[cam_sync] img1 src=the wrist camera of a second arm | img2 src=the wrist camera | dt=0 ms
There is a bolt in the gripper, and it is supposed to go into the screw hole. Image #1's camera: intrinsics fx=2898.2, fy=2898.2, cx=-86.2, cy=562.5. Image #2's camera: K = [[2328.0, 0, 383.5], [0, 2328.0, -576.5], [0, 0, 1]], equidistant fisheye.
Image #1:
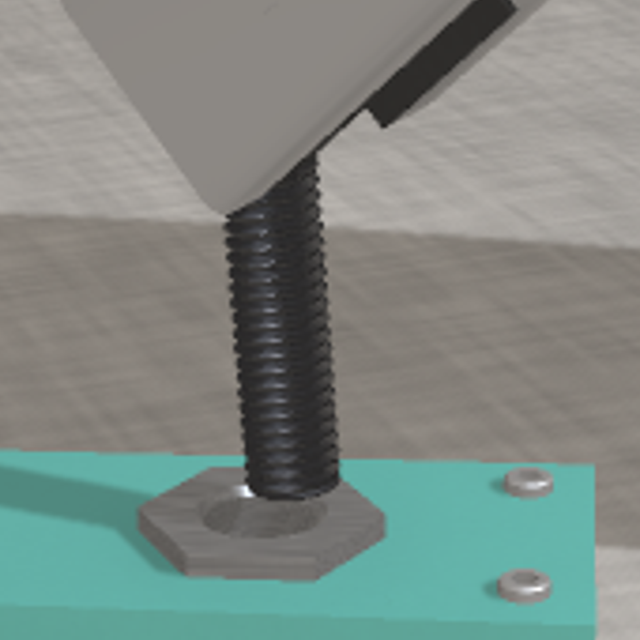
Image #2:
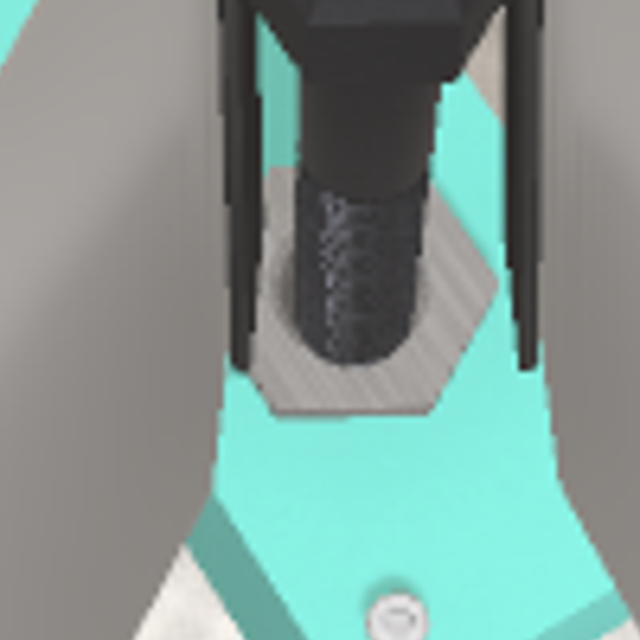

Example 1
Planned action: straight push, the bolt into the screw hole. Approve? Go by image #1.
Not yet. Swing the bolt's rear end 4° to the right, pivoting on its tip. Move the bolt 2.7 mm to the left and 2.0 mm further from the camera. Then push it straight in.
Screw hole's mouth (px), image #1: [260, 510]
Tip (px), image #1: [293, 483]
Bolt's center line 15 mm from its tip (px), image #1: [280, 311]
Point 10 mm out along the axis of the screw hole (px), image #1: [259, 398]
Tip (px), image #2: [353, 316]
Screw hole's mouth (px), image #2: [349, 284]
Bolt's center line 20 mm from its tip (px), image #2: [361, 192]
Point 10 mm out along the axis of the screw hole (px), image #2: [357, 235]
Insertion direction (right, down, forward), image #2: [-0.06, 0.64, 0.76]
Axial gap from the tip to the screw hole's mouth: 3.3 mm
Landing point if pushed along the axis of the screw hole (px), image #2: [350, 330]
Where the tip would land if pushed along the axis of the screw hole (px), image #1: [293, 520]
